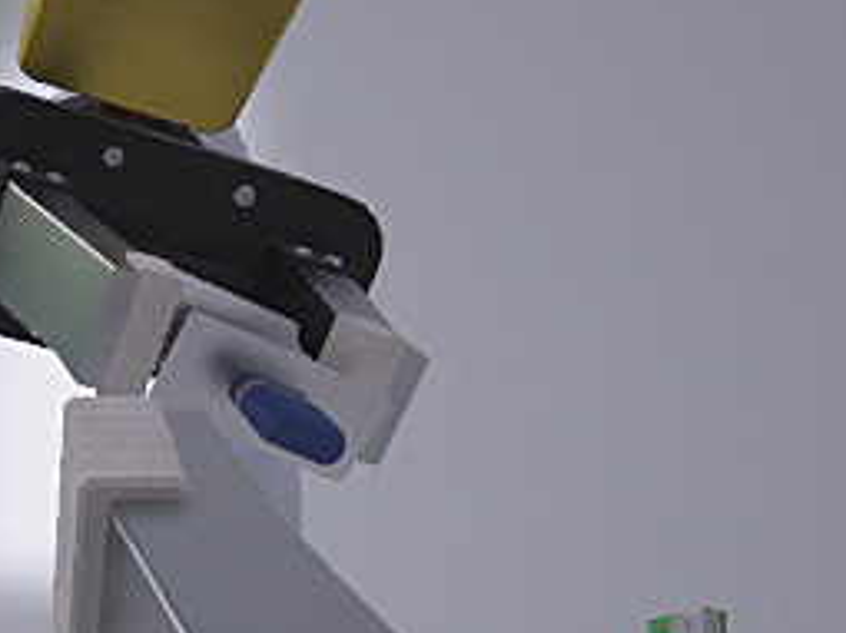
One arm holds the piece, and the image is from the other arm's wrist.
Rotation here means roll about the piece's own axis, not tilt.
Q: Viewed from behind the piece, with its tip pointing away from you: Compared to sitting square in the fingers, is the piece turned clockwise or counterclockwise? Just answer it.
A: counterclockwise
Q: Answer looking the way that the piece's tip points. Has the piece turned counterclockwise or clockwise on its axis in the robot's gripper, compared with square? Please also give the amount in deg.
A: 7 degrees counterclockwise
